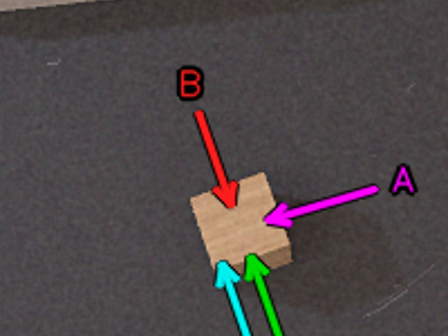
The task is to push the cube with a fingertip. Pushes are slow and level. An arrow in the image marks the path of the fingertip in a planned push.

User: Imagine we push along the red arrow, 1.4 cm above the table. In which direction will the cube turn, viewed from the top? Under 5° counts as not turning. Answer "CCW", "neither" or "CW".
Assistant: neither
